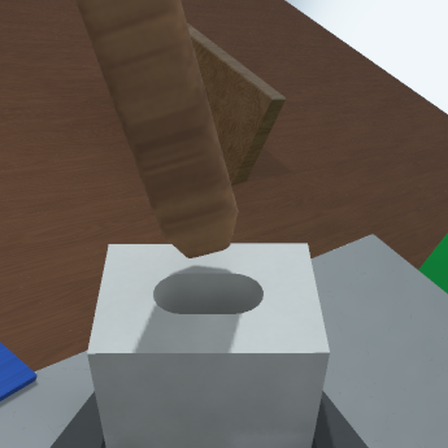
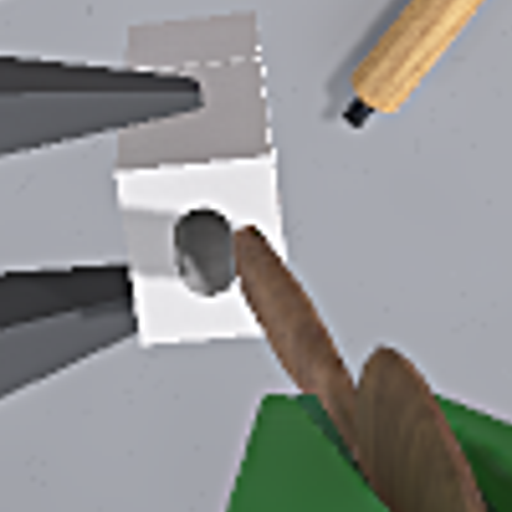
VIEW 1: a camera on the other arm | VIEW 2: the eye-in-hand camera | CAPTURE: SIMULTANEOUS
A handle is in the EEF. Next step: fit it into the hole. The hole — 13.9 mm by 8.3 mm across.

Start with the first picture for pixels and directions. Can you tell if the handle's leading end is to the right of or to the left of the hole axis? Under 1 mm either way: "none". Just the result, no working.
none
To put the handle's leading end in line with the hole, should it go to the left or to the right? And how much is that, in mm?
0 mm
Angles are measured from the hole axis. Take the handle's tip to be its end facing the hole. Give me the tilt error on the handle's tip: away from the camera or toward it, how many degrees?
Toward the camera, 7.5°
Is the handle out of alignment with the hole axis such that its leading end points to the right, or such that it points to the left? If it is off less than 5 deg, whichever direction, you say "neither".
right
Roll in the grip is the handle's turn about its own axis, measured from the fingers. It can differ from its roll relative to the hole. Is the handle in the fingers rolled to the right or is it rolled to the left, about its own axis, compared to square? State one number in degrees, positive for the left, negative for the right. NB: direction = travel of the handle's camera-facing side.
-8.2
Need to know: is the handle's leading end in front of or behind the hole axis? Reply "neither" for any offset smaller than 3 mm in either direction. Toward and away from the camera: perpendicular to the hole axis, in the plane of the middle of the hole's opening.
behind
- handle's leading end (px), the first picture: (207, 249)
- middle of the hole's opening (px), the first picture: (208, 293)
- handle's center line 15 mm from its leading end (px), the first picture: (171, 135)
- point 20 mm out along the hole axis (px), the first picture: (207, 137)
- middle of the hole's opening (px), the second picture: (205, 252)
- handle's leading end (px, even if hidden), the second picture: (247, 256)
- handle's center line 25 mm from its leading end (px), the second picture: (272, 295)
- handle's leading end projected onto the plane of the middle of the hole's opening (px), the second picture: (247, 248)
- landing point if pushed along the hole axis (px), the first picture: (207, 265)
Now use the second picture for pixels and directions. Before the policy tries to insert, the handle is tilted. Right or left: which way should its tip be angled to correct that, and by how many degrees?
Right, 5.9 degrees
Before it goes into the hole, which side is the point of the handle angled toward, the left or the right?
It's angled toward the left.
